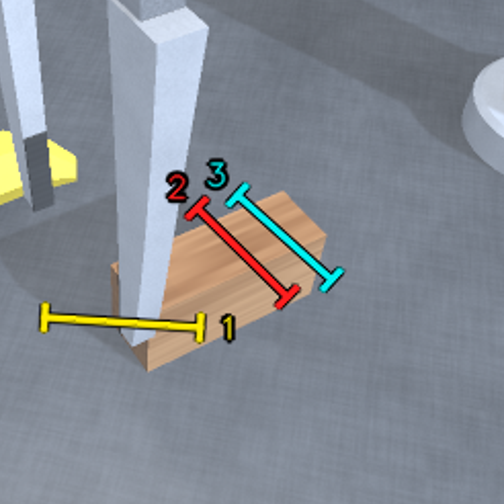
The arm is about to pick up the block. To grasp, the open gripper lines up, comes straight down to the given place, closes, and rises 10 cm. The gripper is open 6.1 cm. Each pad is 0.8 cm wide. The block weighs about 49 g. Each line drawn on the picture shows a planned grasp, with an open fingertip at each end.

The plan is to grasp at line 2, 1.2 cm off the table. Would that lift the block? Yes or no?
Yes
